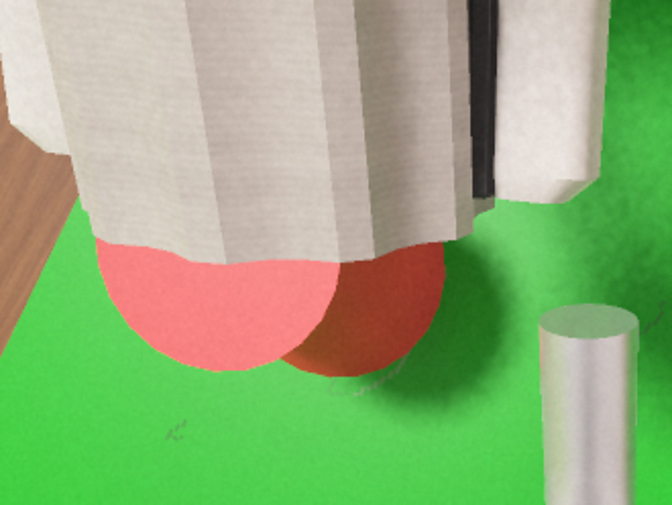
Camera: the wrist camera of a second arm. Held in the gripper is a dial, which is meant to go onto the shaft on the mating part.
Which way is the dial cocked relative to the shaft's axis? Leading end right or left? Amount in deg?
Left, 2 deg

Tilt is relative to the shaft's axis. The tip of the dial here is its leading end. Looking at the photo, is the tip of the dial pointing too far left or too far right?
It's pointing too far left.

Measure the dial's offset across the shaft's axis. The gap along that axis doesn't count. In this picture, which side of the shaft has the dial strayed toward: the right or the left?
It has strayed toward the left.

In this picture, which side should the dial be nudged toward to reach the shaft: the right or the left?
It should be nudged toward the right.

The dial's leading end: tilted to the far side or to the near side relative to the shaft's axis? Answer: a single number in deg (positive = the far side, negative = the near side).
1
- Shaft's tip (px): (588, 320)
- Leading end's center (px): (298, 204)
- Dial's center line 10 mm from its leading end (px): (282, 70)

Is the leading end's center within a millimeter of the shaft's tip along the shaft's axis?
No
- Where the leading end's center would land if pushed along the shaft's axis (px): (315, 315)
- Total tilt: 2 deg
